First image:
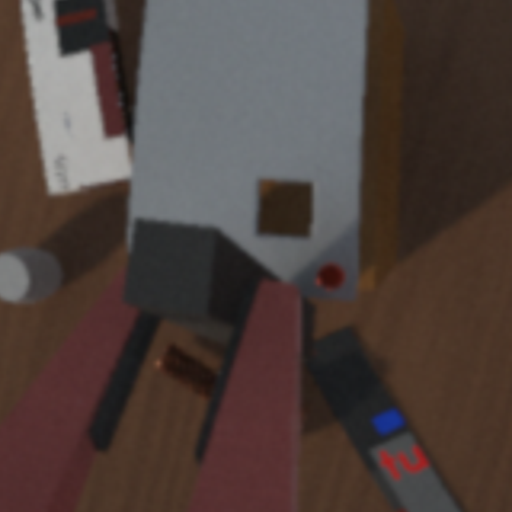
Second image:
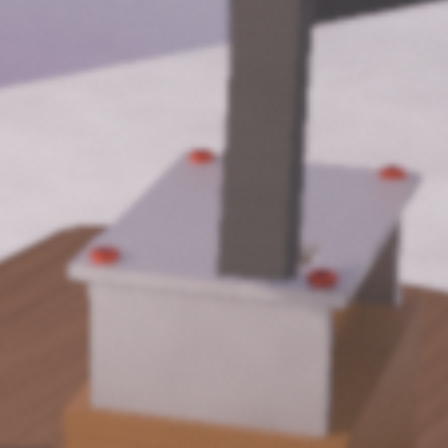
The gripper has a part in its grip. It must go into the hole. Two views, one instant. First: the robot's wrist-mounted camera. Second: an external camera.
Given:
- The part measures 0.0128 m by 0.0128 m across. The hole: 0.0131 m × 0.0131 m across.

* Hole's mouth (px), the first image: (284, 208)
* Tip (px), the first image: (286, 330)
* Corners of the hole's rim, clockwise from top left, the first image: (257, 178), (313, 182), (311, 239), (255, 234)
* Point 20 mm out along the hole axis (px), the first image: (264, 211)
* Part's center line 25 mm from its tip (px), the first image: (258, 315)
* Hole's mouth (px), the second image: (282, 251)
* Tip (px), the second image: (257, 277)
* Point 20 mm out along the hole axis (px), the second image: (284, 154)
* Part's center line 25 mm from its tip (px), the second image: (265, 142)
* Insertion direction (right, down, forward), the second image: [0.02, 0.95, 0.31]
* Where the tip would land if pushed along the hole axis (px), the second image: (257, 300)
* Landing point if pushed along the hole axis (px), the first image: (289, 327)
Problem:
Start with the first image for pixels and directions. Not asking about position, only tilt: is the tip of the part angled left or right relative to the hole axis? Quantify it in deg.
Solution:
1.4 deg right
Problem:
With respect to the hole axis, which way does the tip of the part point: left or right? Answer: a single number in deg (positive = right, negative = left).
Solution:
1.4
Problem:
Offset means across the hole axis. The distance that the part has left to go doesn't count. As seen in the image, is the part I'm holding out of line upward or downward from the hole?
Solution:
downward
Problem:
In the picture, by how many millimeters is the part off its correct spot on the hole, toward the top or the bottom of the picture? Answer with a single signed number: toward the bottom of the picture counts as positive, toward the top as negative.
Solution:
+27.7 mm
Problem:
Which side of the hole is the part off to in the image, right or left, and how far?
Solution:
Right, 1.6 mm
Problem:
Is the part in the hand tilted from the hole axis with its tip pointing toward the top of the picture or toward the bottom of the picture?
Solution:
Down
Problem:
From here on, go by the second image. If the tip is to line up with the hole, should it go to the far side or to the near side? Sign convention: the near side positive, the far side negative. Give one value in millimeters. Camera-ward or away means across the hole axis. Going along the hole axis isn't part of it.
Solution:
-27.4
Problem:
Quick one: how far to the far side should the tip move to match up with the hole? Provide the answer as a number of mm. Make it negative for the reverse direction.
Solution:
27.4
